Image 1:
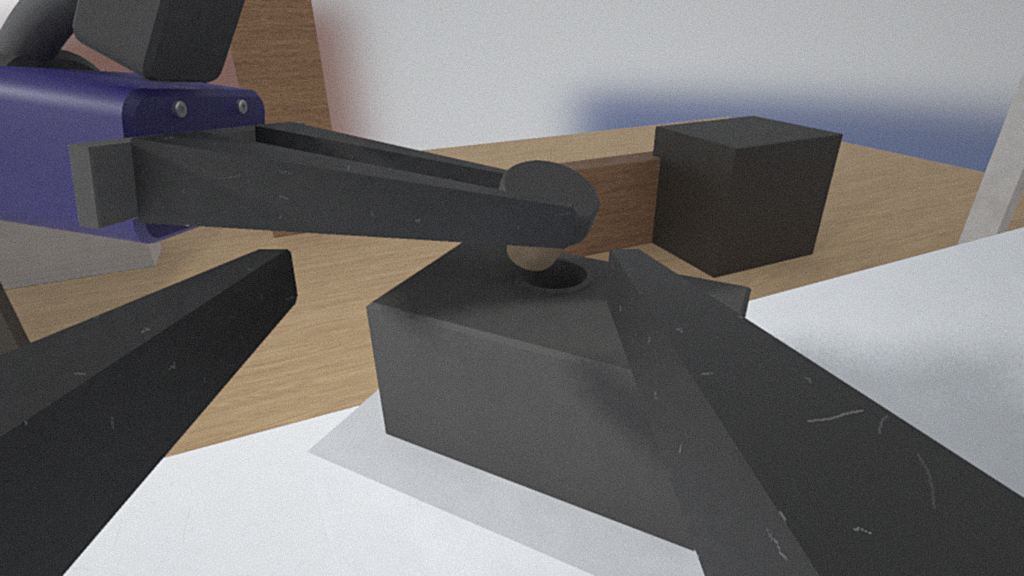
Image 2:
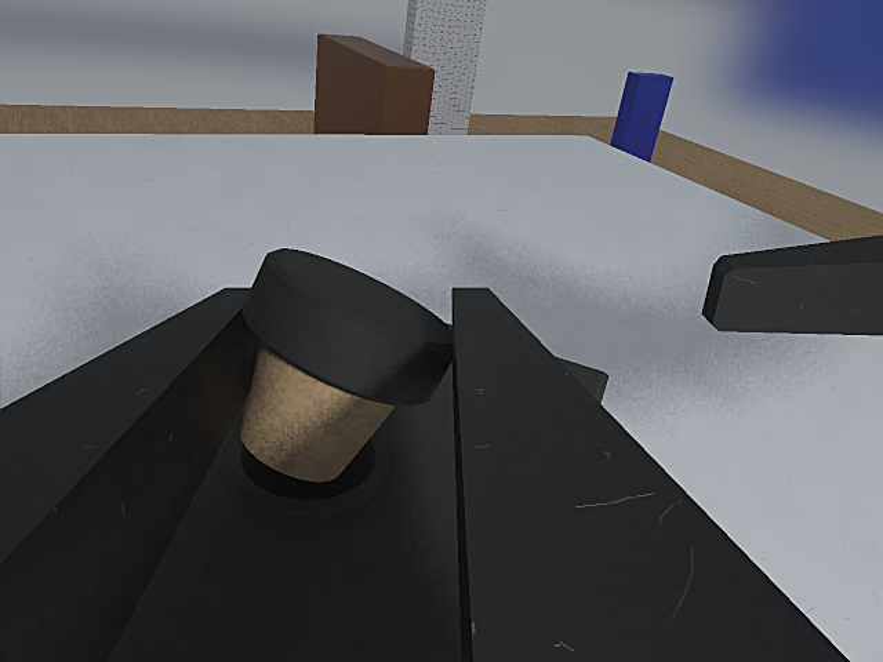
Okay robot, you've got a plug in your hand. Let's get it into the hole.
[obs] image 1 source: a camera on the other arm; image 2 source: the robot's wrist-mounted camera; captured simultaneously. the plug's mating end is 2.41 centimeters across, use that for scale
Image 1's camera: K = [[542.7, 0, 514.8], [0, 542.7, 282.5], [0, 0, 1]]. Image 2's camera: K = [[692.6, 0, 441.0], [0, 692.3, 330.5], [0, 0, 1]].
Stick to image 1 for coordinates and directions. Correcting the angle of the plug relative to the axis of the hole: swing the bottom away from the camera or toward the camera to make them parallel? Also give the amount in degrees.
21 degrees toward
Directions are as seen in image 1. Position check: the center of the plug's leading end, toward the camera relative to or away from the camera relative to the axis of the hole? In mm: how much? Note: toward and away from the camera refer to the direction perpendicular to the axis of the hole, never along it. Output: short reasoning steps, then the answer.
Image 1: bottom at (530, 252), hole at (553, 273)
Image 2: bottom at (291, 449), hole at (309, 453)
Let g be the gap along the axis, d the offset away from image 1's camera, and s the offset to the right in image 1
s ≈ -8.6 mm
In image 1 it looks 7.7 mm out along the axis: 0.9 g + 0.43 d + 0.01 s = 7.7
In image 2 it looks -3.0 mm across the axis (right is positive): -1.0 d + 0.1 s = -3.0
Solving: g = 7.6 mm, d = 2.1 mm
Answer: 2.1 mm away
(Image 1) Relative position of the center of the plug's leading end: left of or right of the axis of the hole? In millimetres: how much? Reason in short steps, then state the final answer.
Bottom at (530, 252), hole at (553, 273)
Gap along the axis ≈ 7.6 mm
Pushed straight in, it lands at (531, 271)
Its miss has a component of 22.9 px left
Scale that way ≈ 2.68 px/mm
Offset = 22.9 / 2.68 = 8.5 mm
Answer: 8.5 mm left
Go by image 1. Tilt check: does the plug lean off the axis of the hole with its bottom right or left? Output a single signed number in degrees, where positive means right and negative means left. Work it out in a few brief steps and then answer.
Bottom at (530, 252)
20 mm back along its center line: (544, 211)
If it were straight, that would be at (530, 200)
The difference has a component of 13.6 px right
At about 2.88 px/mm, that's 13.6 / 2.88 = 4.7 mm
Its rear end leans asin(4.7 / 20) = 14° that way, so its bottom points left
Answer: -14
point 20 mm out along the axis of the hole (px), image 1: (554, 222)
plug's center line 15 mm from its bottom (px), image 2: (329, 373)
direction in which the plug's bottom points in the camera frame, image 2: [-0.45, 0.87, 0.20]
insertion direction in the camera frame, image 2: [-0.13, 0.87, 0.48]
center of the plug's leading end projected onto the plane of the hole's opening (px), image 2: (290, 483)
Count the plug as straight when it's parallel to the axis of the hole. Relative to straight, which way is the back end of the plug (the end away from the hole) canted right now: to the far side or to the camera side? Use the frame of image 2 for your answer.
Far side
